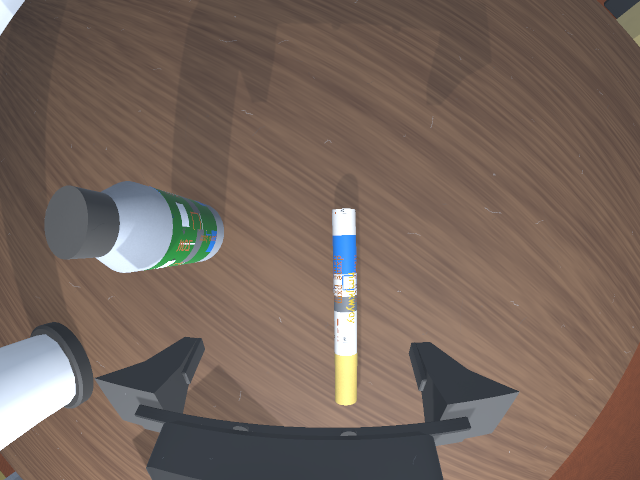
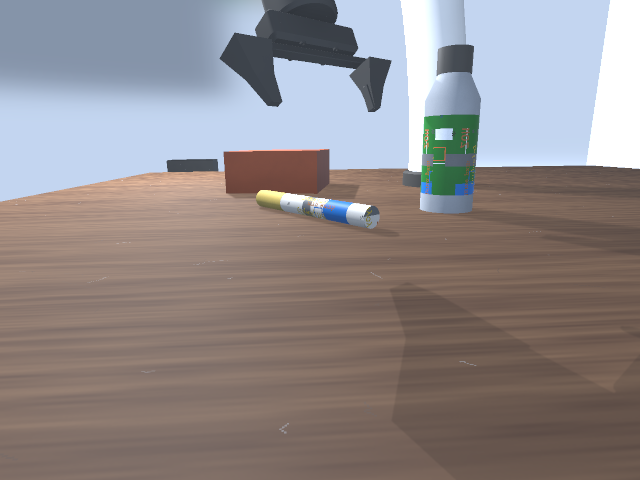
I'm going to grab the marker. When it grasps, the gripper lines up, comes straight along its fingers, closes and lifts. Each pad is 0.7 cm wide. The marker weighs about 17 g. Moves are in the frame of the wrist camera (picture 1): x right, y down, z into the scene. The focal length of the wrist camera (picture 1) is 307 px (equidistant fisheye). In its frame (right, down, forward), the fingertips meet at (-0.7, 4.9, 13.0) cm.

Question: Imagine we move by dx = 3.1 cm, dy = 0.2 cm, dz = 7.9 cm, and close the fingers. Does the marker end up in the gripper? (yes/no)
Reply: yes

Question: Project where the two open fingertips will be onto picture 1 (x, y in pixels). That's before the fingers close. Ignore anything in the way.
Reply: (286, 312) and (419, 311)
